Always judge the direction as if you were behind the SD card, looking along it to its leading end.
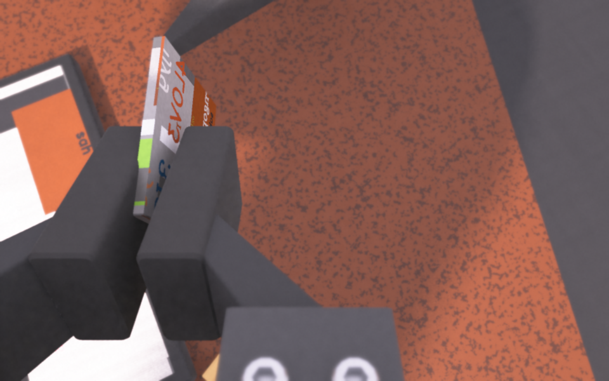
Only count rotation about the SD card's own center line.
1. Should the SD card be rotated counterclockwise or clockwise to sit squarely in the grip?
clockwise
